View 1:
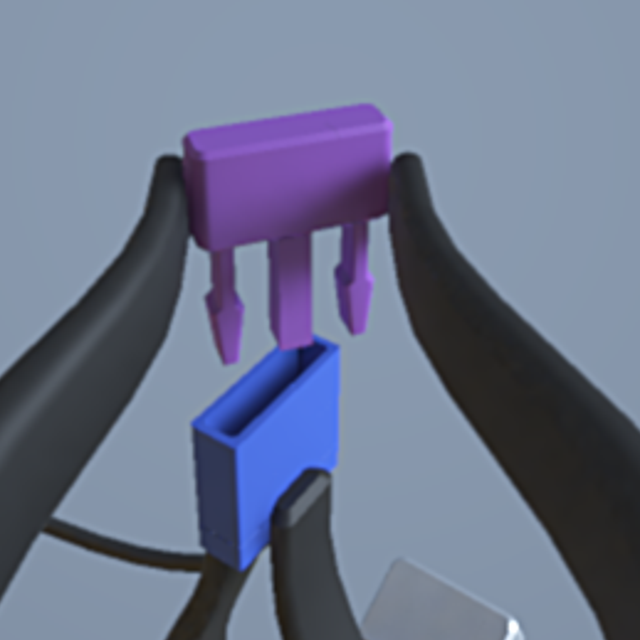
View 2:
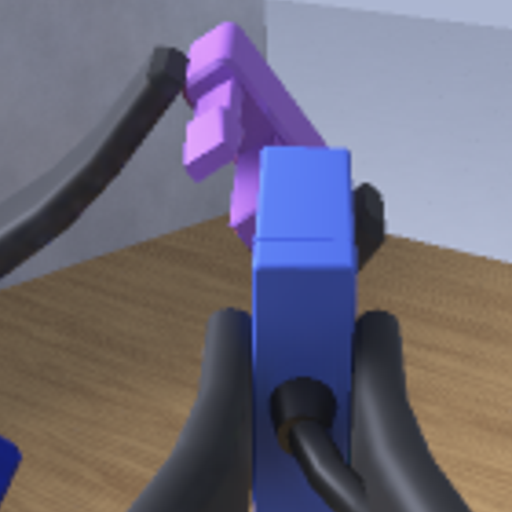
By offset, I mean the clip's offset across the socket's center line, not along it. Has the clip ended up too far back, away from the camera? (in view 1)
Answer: No
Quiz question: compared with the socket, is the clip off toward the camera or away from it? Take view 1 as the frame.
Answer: Toward it
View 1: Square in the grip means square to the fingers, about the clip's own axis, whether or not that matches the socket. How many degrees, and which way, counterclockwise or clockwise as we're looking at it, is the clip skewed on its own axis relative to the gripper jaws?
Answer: 19 degrees counterclockwise
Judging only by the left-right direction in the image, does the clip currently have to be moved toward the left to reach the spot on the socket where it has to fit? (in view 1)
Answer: Yes
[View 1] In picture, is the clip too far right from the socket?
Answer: Yes
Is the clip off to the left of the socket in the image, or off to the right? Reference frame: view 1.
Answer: It's off to the right.
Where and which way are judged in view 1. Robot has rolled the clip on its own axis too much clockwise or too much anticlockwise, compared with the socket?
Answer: clockwise
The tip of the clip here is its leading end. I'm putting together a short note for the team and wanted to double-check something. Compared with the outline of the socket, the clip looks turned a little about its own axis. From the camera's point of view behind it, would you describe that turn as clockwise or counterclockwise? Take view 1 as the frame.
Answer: Clockwise
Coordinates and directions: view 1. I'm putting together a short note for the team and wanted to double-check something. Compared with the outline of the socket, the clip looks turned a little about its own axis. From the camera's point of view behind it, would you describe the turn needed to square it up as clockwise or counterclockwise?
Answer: Counterclockwise
